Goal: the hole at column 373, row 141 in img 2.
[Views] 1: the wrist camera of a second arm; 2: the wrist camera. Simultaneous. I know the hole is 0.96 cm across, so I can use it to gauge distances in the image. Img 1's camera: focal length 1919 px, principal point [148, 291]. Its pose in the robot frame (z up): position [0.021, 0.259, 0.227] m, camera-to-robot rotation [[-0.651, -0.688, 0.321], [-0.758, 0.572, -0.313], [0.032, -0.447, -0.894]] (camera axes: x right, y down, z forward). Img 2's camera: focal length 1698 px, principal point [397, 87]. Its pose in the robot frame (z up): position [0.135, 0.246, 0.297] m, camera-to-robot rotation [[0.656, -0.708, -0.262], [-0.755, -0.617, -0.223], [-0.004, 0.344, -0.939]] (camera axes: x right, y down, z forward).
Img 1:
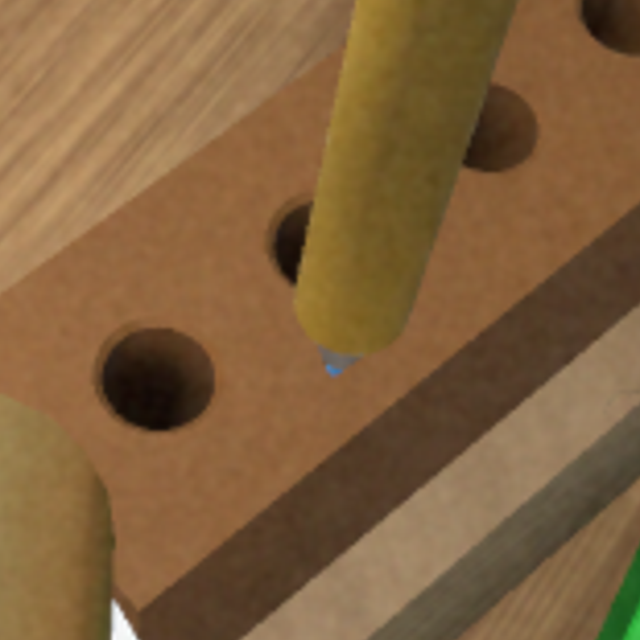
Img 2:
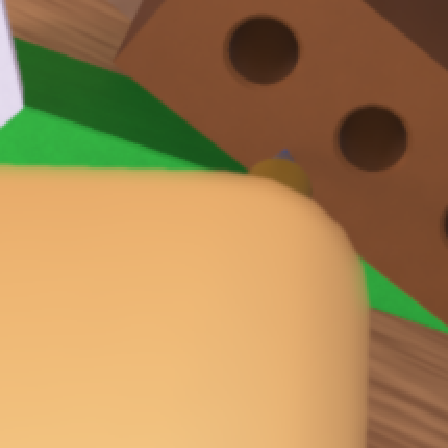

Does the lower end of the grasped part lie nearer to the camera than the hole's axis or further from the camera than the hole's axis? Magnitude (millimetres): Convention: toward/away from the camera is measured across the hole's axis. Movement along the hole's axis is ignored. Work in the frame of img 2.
3.0 mm further

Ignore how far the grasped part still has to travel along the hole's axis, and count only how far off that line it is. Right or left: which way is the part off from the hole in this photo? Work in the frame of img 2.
It's off to the left.

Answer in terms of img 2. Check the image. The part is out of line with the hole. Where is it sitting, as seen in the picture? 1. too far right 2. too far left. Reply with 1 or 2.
2
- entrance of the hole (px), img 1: [329, 243]
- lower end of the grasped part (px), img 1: [333, 370]
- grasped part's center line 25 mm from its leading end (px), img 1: [371, 232]
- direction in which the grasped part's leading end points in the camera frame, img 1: [-0.02, 0.44, 0.90]
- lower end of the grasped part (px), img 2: [285, 152]
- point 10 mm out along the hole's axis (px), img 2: [371, 170]
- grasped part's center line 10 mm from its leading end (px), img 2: [279, 181]
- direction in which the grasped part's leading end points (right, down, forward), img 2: [0.02, -0.34, 0.94]
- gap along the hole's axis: 0.2 mm
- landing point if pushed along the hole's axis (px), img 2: [285, 152]
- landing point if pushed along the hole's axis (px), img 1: [333, 371]

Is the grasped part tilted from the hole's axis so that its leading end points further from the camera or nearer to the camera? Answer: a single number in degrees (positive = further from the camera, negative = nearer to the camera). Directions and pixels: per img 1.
1

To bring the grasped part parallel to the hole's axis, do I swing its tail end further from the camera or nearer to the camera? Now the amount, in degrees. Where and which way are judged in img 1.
1 deg further
